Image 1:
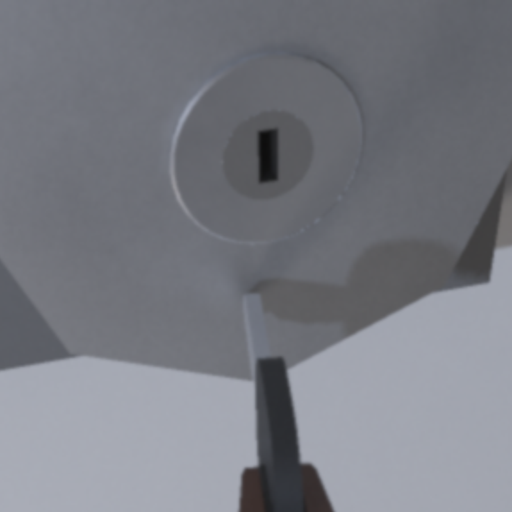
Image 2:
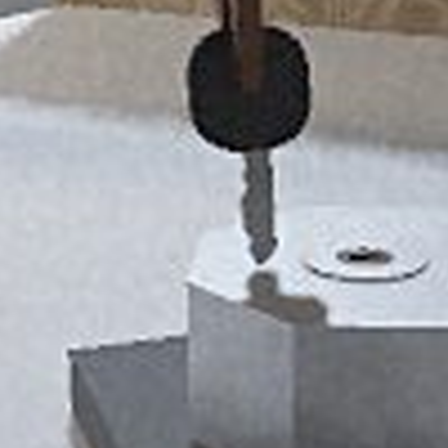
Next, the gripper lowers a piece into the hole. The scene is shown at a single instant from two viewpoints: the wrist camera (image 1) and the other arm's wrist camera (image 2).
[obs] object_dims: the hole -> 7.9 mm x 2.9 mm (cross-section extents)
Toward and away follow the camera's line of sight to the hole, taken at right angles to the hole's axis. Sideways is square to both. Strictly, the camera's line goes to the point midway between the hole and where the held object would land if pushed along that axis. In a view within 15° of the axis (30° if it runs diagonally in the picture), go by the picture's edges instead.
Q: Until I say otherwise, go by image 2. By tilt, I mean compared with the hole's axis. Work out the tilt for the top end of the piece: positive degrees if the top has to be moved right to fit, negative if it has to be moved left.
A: +4°
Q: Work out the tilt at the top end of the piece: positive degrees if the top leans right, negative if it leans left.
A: -4°
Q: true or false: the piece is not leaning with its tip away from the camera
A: true
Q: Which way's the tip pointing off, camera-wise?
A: Toward the camera.
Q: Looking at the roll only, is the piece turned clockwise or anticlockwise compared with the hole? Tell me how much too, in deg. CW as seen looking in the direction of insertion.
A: 0°
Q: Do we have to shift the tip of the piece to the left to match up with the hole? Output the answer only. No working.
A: no
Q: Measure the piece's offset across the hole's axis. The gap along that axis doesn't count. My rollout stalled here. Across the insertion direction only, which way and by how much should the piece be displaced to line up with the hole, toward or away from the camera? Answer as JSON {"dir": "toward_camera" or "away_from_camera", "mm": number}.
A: {"dir": "away_from_camera", "mm": 5.7}
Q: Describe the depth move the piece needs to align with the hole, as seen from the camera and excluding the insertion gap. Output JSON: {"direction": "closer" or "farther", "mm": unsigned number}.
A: {"direction": "farther", "mm": 5.7}
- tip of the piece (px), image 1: (250, 302)
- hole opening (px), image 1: (268, 156)
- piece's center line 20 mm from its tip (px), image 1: (263, 384)
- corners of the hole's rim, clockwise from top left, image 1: (257, 130), (278, 127), (278, 180), (258, 183)
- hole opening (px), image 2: (365, 257)
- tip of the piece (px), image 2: (260, 262)
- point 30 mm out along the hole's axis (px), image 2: (368, 125)
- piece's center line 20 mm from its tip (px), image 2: (254, 171)
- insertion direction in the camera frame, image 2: [-0.01, 0.95, 0.30]
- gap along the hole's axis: 0.0004 m
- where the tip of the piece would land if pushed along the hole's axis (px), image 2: (260, 264)
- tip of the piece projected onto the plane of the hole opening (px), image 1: (250, 301)
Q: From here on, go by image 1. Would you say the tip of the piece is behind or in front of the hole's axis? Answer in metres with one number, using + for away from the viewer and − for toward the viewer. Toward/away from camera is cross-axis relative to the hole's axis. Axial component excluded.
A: 0.0203
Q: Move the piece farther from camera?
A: No
